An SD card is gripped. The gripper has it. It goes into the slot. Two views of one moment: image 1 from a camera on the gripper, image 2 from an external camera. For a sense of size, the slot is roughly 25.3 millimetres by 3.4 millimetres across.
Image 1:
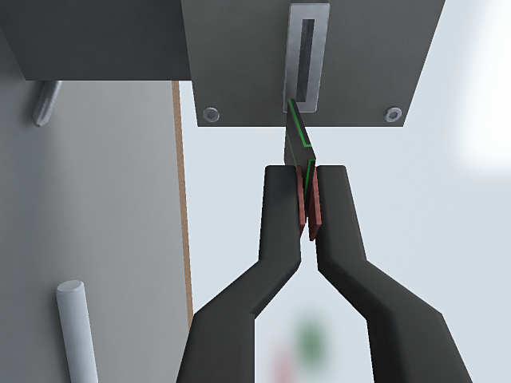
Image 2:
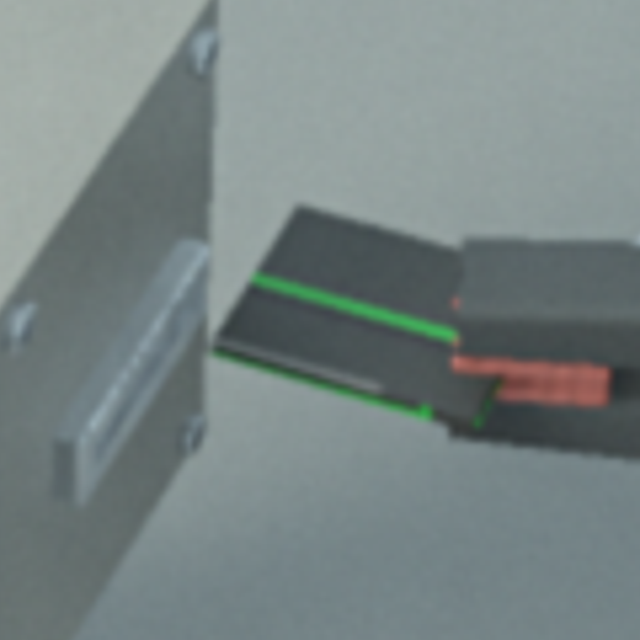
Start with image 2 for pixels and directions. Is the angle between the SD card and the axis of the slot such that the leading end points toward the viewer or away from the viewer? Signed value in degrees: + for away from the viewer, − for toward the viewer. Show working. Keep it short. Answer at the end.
If it were straight, the SD card would be seen about 75° from end-on
It's seen about 71° from end-on
Its tail end leans 75 - 71 = 4° toward the viewer, so its leading end points away from the viewer
Answer: 4
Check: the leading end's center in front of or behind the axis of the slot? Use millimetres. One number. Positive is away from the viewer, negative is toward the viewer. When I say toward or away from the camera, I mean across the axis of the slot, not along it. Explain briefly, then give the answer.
Image 2: leading end at [253, 278], slot at [146, 376]
Image 1: leading end at [288, 130], slot at [304, 64]
Let g be the gap along the axis, d the offset away from image 2's camera, and s the offset downward in image 2
s ≈ -14.5 mm
In image 2 it looks 7.5 mm out along the axis: 0.96 g + 0.28 d = 7.5
In image 1 it looks -11.0 mm across the axis (right is positive): -0.95 d - 0.32 s = -11.0
Solving: g = 3.0 mm, d = 16.5 mm
Answer: 16.5
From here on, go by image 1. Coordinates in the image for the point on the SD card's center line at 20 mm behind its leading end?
[299, 167]
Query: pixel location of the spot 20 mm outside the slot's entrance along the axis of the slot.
[312, 93]
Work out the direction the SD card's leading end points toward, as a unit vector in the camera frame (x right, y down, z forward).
[-0.09, -0.67, 0.74]
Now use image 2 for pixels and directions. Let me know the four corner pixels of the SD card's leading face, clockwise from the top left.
[296, 202], [297, 215], [209, 355], [208, 342]
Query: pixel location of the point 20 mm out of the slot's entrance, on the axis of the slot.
[311, 437]
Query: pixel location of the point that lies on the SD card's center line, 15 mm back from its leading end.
[375, 313]
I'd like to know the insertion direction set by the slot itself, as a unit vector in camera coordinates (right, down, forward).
[-0.90, -0.33, 0.28]
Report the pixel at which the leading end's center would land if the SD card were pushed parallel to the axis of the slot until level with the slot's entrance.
[229, 269]
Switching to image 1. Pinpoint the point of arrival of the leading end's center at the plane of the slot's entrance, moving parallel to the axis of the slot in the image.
[287, 126]
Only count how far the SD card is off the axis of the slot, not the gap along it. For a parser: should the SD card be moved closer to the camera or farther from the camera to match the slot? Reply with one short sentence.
It should be moved closer to the camera.
